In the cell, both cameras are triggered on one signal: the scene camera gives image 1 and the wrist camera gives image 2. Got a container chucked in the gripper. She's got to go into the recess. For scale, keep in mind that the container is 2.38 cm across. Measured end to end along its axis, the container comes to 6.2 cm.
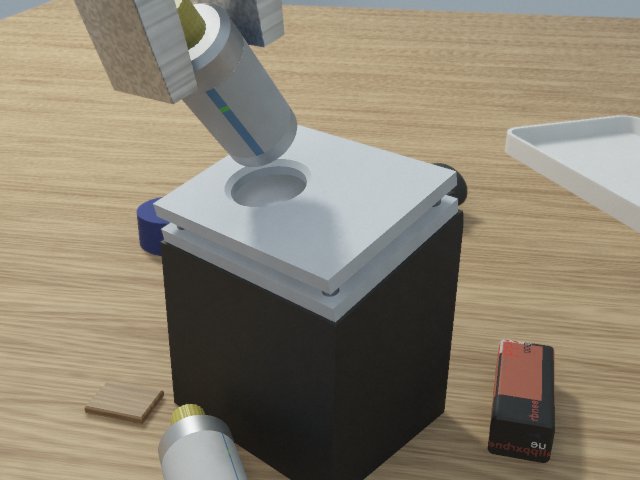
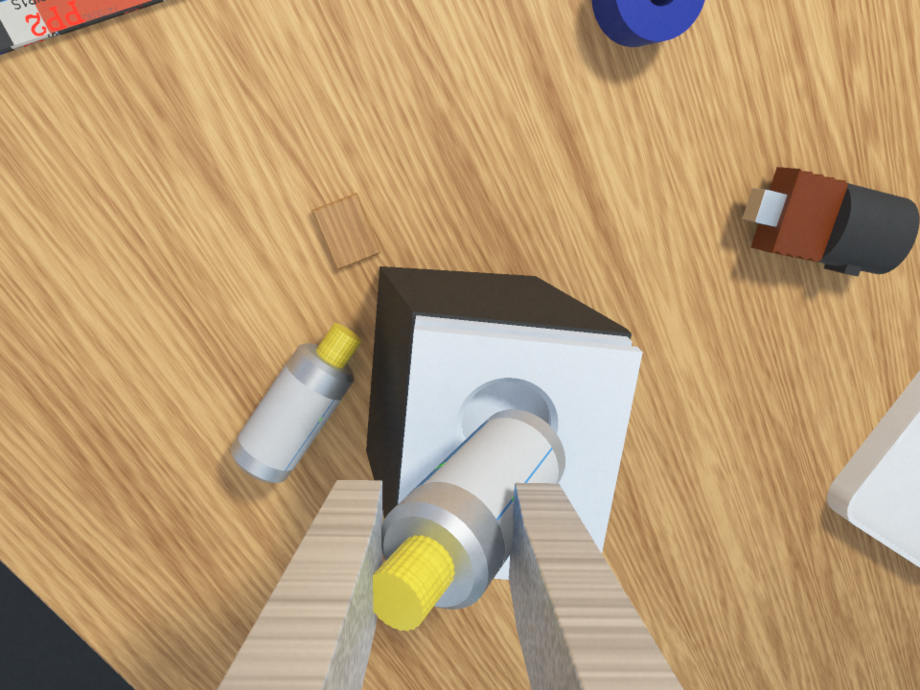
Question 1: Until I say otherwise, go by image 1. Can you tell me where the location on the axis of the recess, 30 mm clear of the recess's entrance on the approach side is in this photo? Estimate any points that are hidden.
(250, 97)
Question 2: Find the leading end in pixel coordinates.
(264, 137)
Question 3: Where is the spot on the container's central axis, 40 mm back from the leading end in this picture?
(203, 57)
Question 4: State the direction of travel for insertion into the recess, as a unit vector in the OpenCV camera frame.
[0.14, 0.80, 0.59]
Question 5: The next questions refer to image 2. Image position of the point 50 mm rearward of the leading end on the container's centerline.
(426, 563)
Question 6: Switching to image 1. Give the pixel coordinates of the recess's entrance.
(267, 181)
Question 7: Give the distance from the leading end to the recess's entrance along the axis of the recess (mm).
14.8 mm
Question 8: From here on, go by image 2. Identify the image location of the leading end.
(523, 449)
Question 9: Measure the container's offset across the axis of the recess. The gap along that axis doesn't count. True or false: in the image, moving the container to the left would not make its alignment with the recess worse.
True
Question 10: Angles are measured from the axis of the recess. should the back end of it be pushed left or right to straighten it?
right
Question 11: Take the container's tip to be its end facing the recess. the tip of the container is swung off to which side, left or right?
right
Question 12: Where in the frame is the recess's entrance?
(507, 426)
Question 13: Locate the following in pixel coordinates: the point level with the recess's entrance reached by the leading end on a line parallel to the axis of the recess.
(516, 425)
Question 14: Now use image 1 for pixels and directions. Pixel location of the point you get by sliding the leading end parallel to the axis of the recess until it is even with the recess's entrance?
(272, 177)
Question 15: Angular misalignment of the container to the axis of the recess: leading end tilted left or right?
Right
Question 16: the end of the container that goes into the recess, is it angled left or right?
right
